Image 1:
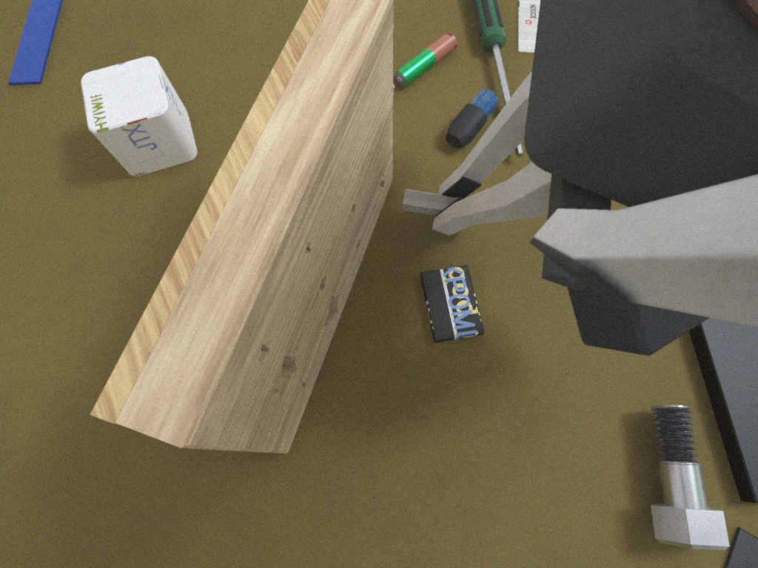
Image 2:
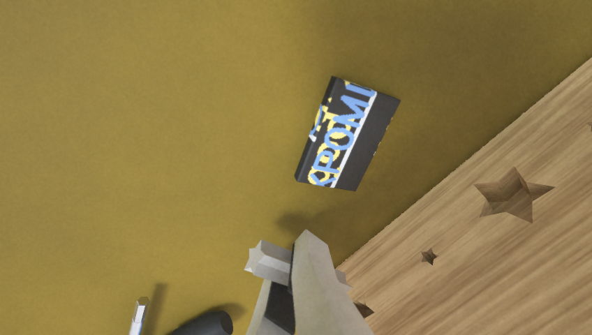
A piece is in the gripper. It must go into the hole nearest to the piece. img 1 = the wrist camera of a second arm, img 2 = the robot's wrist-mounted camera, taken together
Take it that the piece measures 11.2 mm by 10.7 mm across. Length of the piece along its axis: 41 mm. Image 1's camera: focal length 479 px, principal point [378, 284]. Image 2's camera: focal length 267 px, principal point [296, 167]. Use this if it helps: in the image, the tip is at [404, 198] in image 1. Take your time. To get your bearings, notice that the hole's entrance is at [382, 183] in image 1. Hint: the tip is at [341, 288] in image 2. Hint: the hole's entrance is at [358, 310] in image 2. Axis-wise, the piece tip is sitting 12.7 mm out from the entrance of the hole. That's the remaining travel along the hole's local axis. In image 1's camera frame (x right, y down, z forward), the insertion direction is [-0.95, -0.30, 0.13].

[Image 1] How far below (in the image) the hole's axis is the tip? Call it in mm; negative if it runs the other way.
4.3

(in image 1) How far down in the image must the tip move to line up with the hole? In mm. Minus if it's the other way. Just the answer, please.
-4.3

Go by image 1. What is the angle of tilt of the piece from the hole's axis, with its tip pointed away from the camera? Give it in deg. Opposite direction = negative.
-3

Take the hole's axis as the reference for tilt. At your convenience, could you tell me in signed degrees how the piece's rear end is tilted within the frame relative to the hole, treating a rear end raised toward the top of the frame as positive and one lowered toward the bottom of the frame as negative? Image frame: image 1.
+7°

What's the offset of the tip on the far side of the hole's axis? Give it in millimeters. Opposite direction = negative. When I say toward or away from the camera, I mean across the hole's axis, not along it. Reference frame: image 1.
2.3

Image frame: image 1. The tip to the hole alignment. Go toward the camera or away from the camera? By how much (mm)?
Toward, 2.3 mm
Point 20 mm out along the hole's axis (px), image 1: [419, 194]
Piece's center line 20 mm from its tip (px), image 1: [443, 204]
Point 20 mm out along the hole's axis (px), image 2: [328, 295]
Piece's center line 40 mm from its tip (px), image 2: [258, 258]
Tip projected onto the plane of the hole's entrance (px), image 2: [358, 298]
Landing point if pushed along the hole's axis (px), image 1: [380, 192]

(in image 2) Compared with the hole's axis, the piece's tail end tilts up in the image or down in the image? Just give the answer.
Down

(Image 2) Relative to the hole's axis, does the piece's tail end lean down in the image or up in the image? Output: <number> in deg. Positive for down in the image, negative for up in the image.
7
